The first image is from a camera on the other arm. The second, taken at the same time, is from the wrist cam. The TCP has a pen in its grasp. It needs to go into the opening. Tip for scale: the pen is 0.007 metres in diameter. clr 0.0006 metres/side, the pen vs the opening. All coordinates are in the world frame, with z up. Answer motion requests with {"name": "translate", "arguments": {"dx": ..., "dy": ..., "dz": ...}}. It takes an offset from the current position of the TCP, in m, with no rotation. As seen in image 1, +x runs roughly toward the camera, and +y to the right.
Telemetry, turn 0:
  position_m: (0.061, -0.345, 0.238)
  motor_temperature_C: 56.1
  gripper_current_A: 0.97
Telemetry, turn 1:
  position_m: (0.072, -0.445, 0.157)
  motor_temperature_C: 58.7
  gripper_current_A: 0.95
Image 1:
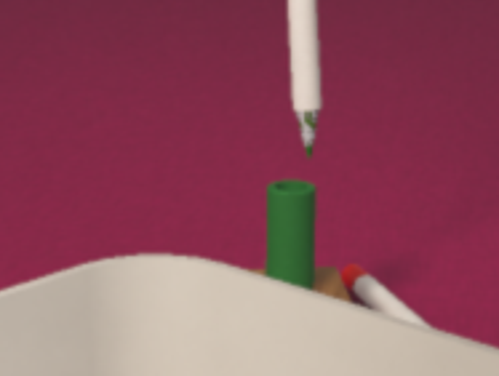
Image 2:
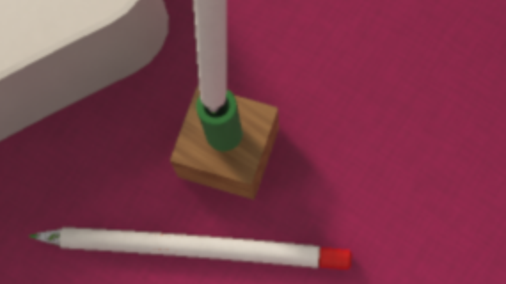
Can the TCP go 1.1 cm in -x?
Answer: {"name": "translate", "arguments": {"dx": -0.011, "dy": 0.000, "dz": 0.000}}
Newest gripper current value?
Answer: 0.95 A
